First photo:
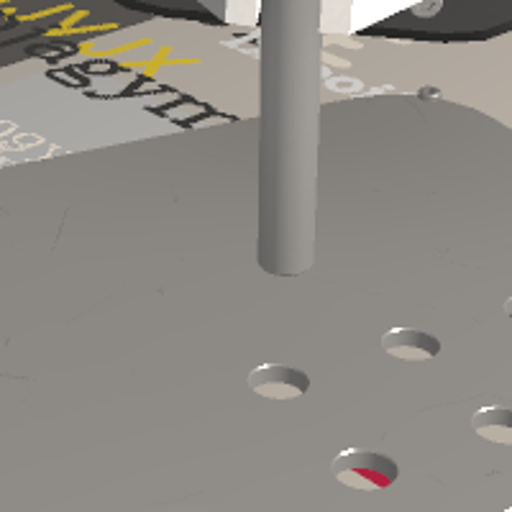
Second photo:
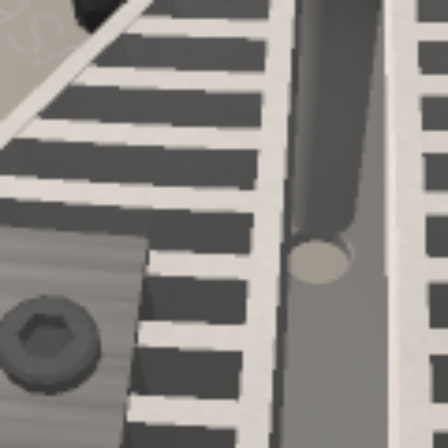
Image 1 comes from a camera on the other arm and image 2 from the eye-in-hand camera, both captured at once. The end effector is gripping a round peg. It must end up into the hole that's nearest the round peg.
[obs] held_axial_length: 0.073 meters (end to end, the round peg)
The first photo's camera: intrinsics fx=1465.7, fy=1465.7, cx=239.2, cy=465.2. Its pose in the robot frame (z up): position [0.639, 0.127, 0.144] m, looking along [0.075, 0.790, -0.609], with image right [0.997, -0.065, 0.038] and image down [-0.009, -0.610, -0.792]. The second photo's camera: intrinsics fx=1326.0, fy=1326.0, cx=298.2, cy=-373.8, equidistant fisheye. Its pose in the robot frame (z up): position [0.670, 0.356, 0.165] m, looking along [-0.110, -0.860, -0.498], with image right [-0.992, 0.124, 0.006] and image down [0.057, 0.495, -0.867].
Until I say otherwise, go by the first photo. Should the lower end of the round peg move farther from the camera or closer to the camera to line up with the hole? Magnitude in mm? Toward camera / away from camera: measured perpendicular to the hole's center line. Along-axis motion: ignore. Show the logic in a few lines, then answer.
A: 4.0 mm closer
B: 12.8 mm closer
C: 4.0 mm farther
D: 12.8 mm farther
The first photo: tip at (285, 263), hole at (278, 381)
The second photo: tip at (320, 211), hole at (317, 254)
Let g be the gap along the axis, d the offset away from the first photo's camera, and s the offset to the right in the first photo
s ≈ -0.1 mm
In the first photo it looks 14.1 mm out along the axis: 0.83 g + 0.56 d = 14.1
In the second photo it looks 4.3 mm out along the axis: 0.54 g - 0.84 d - 0.03 s = 4.3
Solving: g = 14.3 mm, d = 4.0 mm
Answer: A
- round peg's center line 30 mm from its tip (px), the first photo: (291, 19)
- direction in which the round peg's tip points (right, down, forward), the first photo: [0.00, 0.79, 0.62]
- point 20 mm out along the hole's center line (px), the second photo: (320, 144)
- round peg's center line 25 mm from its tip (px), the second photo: (336, 41)
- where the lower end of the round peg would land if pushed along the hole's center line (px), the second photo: (318, 286)
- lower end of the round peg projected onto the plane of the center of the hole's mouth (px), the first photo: (278, 362)
